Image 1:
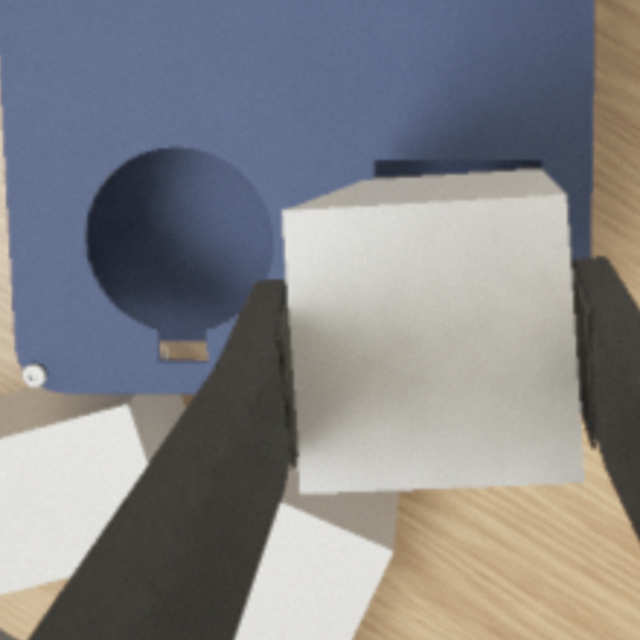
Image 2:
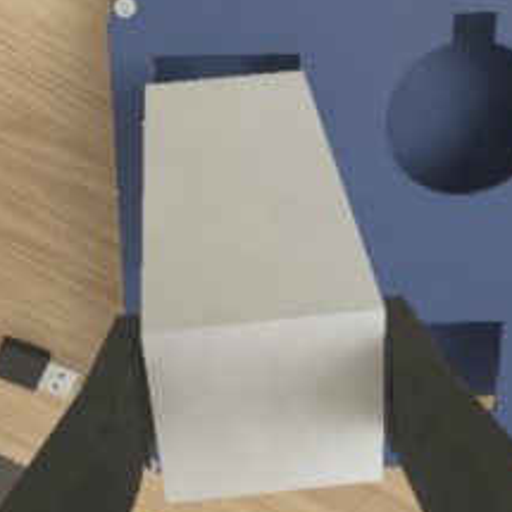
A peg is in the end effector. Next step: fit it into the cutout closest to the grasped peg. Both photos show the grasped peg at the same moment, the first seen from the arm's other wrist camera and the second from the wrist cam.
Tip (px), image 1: (458,263)
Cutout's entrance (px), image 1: (458,241)
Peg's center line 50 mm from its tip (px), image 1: (448,293)
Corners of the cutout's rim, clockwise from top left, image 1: (373,159), (542,159), (540,322), (375,321)
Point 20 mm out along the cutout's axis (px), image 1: (458,262)
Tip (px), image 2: (229,147)
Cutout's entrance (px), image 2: (227,124)
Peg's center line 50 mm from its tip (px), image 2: (245,249)
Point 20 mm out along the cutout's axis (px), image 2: (229,147)
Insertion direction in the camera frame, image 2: [-0.04, -0.37, 0.93]
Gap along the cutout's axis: 20.5 mm
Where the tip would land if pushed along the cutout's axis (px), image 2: (228,124)
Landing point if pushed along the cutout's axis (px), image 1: (457,242)
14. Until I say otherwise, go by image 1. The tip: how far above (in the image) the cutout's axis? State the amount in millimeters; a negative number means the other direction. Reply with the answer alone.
-0.1
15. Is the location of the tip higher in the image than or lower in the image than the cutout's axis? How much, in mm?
Lower, 0.1 mm
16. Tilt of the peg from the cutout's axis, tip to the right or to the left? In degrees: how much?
Right, 3°
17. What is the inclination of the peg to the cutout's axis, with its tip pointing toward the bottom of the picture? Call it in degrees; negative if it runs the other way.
8
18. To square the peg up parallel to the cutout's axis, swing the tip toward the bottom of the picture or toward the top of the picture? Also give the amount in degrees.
Up, 8°
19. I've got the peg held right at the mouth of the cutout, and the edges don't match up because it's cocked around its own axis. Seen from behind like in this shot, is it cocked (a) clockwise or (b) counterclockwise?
b
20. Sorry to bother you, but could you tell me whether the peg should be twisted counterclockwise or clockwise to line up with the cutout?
Clockwise
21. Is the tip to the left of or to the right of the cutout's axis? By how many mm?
0.0 mm
